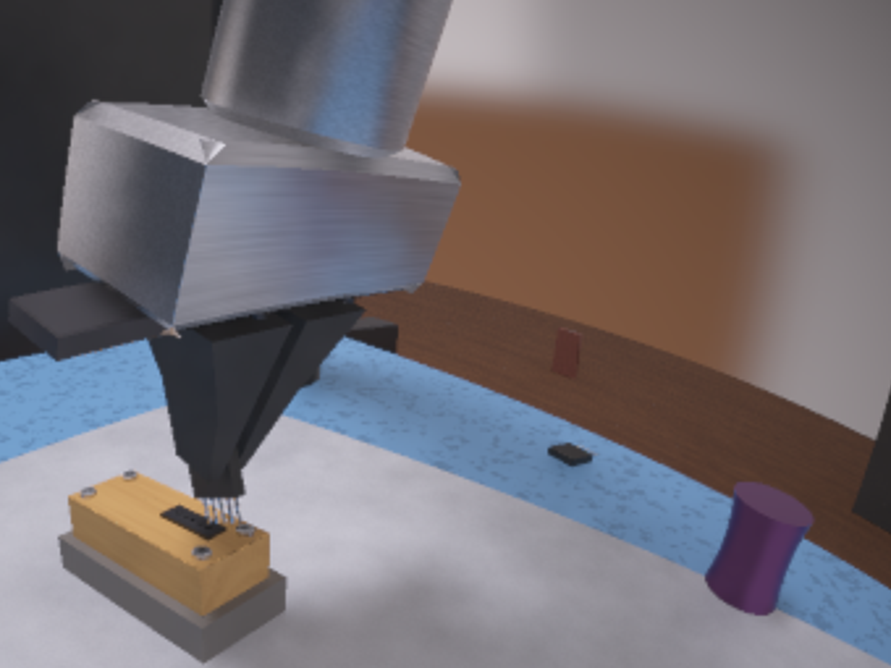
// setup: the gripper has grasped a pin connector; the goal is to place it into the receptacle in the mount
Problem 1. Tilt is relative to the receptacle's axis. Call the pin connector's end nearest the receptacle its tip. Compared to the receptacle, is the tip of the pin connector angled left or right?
Right.

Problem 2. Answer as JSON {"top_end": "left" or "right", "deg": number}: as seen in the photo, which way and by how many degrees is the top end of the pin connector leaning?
{"top_end": "left", "deg": 9}

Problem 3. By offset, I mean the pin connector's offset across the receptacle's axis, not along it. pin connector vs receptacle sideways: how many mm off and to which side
10 mm, right

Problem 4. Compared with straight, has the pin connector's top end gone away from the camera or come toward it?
Away

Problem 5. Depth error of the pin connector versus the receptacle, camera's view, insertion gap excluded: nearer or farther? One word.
nearer

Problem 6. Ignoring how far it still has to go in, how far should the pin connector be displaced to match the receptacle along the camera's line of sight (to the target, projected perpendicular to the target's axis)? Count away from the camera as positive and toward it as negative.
+10 mm

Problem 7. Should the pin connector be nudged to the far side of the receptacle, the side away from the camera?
Yes
